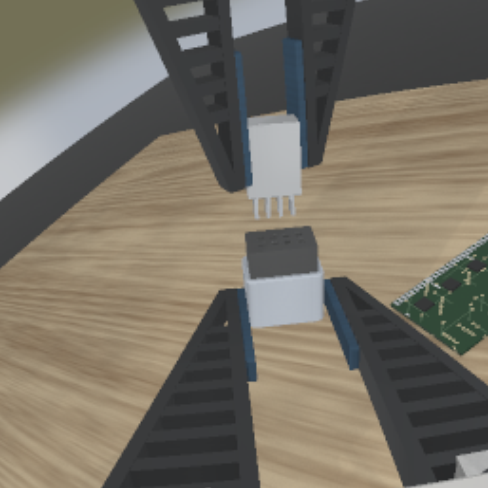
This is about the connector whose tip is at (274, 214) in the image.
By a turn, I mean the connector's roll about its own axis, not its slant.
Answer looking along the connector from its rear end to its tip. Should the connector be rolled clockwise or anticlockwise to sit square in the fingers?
Anticlockwise
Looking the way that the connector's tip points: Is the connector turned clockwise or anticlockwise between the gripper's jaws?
Clockwise
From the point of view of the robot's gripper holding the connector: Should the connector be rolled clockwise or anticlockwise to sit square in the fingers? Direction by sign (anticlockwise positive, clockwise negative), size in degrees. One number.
26
